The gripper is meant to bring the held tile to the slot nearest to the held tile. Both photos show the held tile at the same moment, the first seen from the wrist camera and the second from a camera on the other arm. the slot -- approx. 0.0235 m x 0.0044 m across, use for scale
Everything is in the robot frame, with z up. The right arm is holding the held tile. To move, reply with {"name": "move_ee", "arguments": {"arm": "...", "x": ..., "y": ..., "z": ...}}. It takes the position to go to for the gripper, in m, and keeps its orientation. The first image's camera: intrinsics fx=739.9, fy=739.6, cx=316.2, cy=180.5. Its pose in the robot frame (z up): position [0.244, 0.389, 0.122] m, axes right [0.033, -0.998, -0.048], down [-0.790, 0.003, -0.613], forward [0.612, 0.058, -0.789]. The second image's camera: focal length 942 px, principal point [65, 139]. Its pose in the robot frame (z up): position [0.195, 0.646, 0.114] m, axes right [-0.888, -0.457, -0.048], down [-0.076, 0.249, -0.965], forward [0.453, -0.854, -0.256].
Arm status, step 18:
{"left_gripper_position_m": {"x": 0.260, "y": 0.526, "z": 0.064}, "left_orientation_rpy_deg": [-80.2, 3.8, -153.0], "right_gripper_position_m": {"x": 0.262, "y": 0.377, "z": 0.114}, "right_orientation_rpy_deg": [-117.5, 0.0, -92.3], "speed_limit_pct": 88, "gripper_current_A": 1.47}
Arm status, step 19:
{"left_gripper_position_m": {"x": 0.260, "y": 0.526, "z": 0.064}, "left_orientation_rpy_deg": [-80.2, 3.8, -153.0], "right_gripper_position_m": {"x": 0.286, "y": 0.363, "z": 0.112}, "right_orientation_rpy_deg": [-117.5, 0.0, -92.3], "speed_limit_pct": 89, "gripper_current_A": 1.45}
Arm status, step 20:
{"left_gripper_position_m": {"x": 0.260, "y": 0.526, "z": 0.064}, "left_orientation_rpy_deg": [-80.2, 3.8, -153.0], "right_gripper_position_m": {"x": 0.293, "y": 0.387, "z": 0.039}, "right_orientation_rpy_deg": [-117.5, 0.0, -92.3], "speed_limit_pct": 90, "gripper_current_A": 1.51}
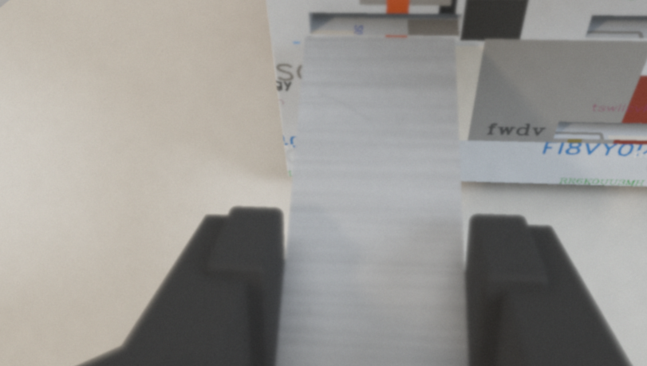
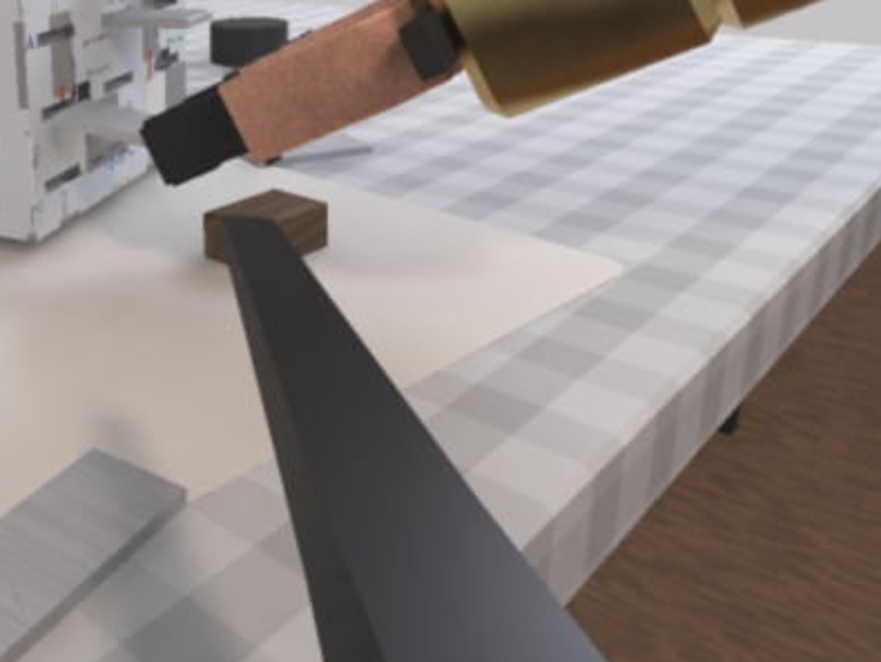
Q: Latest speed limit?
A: 90%
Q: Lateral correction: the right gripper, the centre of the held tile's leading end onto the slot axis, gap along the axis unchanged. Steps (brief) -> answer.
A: Now at {"x": 0.293, "y": 0.387, "z": 0.039}
Move by {"x": 0.000, "y": -0.001, "z": 0.001}
x: 0.293 + 0.000 = 0.293
y: 0.387 - 0.001 = 0.386
z: 0.039 + 0.001 = 0.040
=> {"name": "move_ee", "arguments": {"arm": "right", "x": 0.293, "y": 0.386, "z": 0.040}}
